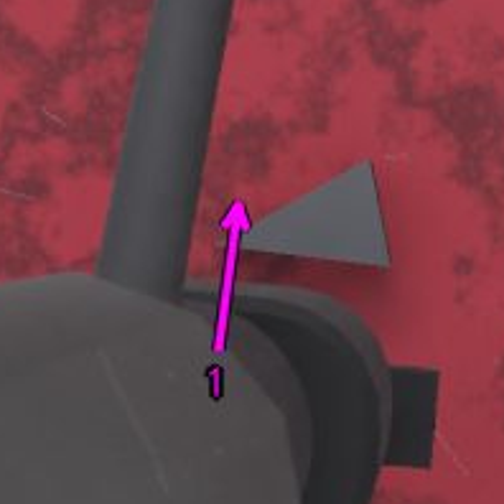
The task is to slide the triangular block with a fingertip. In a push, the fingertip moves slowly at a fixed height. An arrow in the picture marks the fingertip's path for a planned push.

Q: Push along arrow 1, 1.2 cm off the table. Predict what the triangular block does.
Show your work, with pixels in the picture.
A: The push goes from (218, 348) to (238, 205).
In the picture, it goes mostly up.
The center of mass is at (327, 223).
The push's line passes left of the center of mass.
Pushing up, left of the center of mass, turns it clockwise.
Answer: It slides, and turns clockwise by about 35° (seen from above).
